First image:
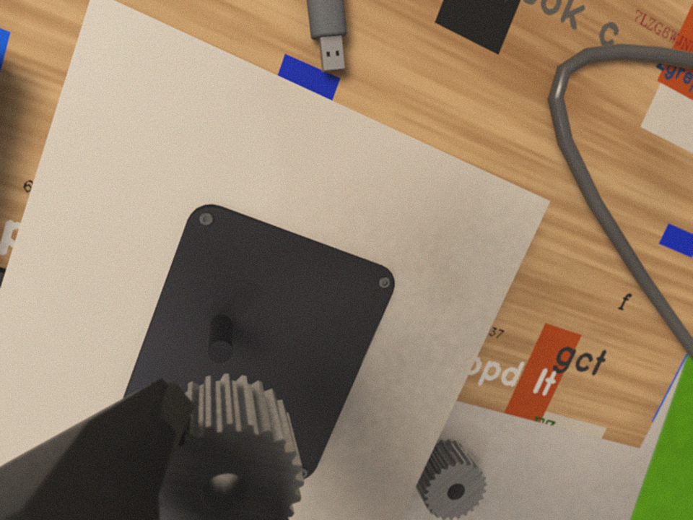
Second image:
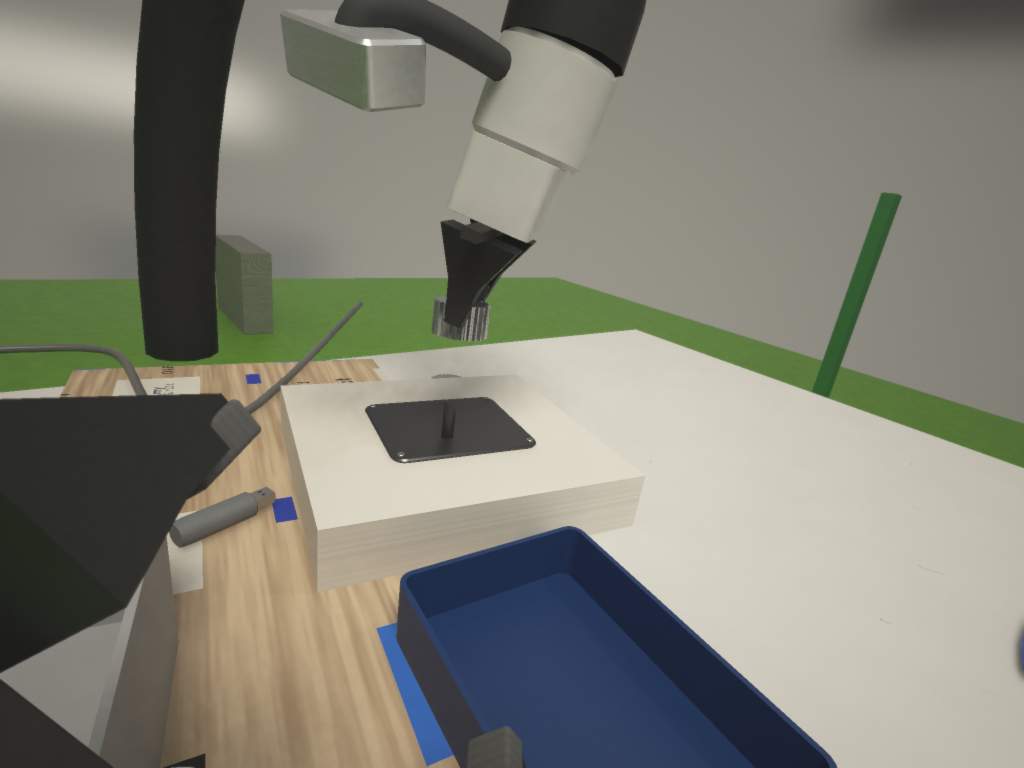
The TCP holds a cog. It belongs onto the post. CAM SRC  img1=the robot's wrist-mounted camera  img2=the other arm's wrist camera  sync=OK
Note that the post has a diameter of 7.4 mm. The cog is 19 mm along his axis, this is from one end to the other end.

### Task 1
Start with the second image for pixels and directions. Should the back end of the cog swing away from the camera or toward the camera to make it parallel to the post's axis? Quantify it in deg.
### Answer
toward, 3°

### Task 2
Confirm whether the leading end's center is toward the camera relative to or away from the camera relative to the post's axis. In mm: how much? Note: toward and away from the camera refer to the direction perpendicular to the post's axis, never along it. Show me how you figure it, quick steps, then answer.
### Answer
The second image: leading end at (459,334), post at (450,401)
The first image: leading end at (222,435), post at (220,352)
Let g be the gap along the axis, d the offset away from the second image's camera, and s the offset to the right in the second image
s ≈ 1.1 mm
In the second image it looks 39.0 mm out along the axis: 0.92 g + 0.39 d = 39.0
In the first image it looks 0.8 mm across the axis (right is positive): 0.75 d - 0.66 s = 0.8
Solving: g = 41.5 mm, d = 2.0 mm
So: away, 2.0 mm

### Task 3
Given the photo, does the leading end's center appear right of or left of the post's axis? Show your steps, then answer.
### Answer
Leading end at (459,334), post at (450,401)
Gap along the axis ≈ 41.5 mm
Pushed straight on, it lands at (452,400)
Its miss has a component of 1.8 px right
Scale that way ≈ 1.68 px/mm
Offset = 1.8 / 1.68 = 1.1 mm
So: right
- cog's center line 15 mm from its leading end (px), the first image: (224,479)
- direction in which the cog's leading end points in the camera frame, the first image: [-0.25, -0.29, 0.92]
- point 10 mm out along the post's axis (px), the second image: (452,386)
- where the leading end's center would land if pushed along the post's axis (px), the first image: (222,358)
